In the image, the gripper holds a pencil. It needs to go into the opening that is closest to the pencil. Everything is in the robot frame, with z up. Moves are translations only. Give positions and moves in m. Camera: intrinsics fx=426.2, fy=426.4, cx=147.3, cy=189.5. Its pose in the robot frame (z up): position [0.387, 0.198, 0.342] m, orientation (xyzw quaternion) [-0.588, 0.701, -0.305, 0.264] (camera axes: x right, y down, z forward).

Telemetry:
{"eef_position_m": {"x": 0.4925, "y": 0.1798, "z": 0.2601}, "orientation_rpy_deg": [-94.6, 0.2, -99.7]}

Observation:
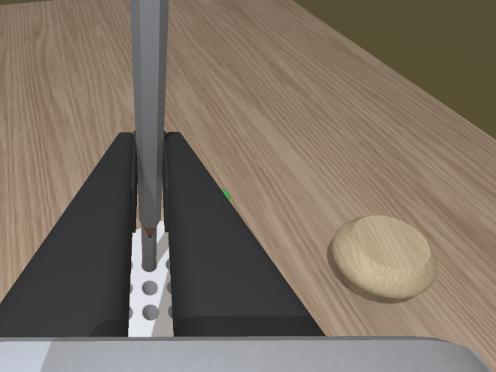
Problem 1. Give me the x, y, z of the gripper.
{"x": 0.4925, "y": 0.1798, "z": 0.2601}
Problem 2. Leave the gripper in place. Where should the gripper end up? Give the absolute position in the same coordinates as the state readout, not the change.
{"x": 0.4925, "y": 0.1798, "z": 0.2601}
